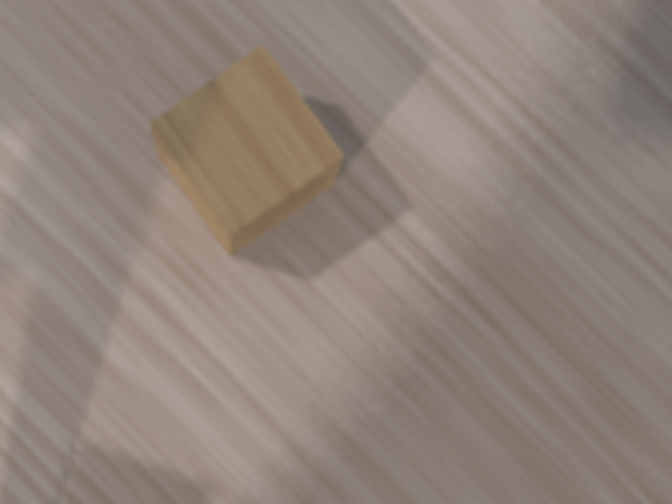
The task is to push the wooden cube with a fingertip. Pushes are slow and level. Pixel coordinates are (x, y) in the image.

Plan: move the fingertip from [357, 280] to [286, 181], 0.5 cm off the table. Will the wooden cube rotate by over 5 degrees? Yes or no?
Yes

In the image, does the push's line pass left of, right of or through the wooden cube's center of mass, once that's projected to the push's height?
Right of it

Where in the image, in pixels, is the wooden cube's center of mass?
[245, 155]

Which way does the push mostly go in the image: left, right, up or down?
up
